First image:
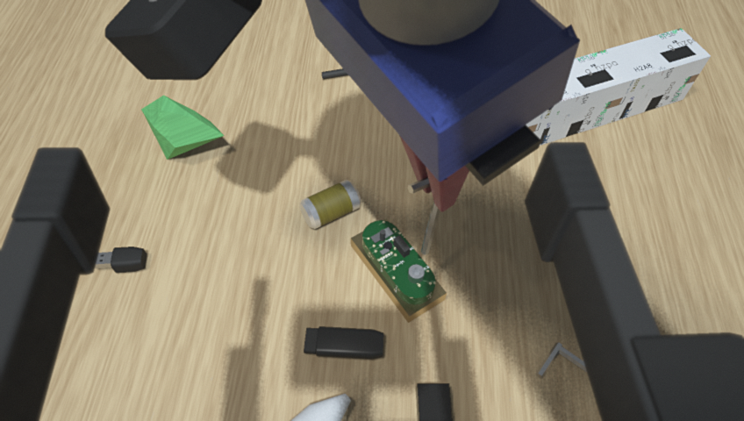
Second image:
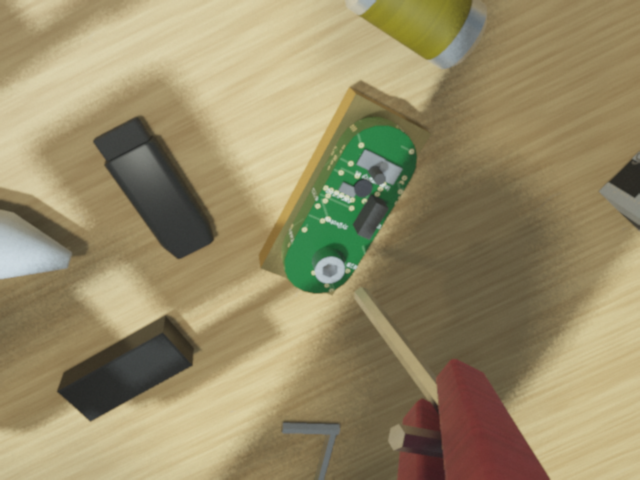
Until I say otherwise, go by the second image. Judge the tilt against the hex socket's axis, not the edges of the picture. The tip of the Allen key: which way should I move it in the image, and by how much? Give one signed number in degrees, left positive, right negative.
-9.2°
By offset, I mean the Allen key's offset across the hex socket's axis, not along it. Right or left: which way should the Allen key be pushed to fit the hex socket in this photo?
It should be pushed to the left.
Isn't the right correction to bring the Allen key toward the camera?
Yes
